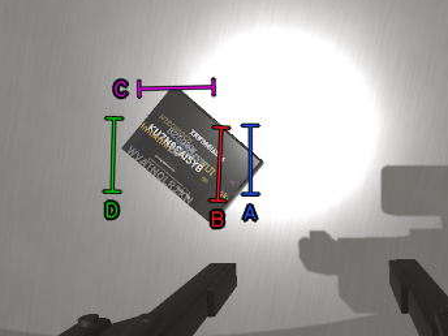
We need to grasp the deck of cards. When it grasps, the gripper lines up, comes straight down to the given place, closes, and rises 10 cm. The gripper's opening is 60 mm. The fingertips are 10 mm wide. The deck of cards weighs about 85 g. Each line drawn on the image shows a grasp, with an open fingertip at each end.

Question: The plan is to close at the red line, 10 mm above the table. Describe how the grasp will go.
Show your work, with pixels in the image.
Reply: Open fingertips: (217, 200) and (221, 127)
Way in: a finger hits the deck of cards at (220, 204).
Answer: A finger hits the deck of cards on the way in.
